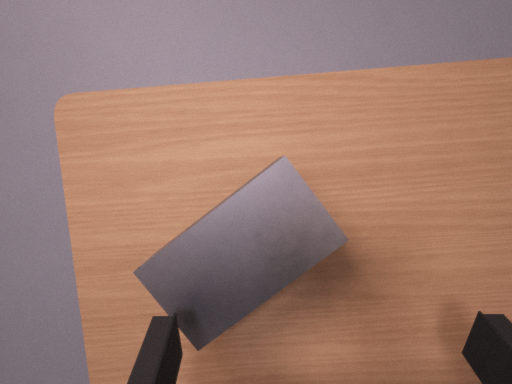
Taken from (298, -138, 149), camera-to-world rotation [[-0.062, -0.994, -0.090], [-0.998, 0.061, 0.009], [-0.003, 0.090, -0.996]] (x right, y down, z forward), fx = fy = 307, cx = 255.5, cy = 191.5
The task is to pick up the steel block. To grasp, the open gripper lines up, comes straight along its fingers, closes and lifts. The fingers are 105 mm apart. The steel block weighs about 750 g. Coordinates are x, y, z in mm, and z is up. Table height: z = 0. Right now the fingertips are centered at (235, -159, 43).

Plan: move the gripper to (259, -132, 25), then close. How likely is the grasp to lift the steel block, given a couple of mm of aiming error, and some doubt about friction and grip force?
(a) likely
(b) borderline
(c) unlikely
b

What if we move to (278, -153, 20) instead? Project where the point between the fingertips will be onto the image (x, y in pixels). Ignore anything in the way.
(294, 209)

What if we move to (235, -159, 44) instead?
(324, 335)
